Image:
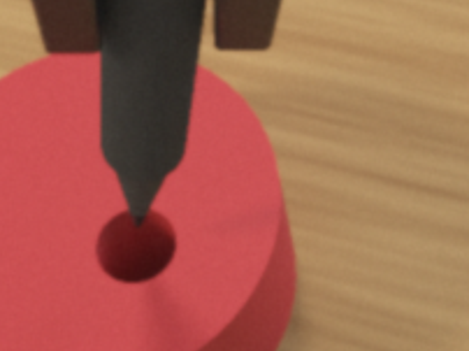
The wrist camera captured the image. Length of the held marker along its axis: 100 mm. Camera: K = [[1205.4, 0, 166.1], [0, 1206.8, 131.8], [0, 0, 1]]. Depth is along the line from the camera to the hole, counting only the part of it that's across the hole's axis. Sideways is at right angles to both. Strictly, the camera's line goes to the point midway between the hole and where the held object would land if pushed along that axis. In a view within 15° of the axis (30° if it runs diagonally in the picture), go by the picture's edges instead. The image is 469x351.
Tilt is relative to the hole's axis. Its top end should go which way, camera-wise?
Away from the camera.
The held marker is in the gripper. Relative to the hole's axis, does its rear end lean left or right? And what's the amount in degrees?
11° right
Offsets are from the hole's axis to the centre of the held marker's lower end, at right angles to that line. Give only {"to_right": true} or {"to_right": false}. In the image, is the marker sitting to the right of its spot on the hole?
{"to_right": true}
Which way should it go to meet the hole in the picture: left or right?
Left
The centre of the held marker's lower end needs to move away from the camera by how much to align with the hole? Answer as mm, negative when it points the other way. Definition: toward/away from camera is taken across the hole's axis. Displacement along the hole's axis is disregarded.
1
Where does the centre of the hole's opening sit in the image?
(136, 245)
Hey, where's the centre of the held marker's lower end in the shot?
(137, 223)
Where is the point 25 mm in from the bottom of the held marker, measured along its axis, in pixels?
(141, 166)
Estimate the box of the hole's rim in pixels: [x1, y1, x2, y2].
[95, 207, 176, 283]
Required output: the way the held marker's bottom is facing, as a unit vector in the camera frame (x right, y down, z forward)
[-0.05, 0.46, 0.89]
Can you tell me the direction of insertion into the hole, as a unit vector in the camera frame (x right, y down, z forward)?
[0.18, 0.50, 0.85]
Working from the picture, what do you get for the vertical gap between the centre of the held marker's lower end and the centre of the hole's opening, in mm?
10
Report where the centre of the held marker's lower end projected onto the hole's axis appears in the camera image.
(126, 224)
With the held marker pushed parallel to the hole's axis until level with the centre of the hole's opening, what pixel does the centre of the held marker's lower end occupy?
(147, 244)
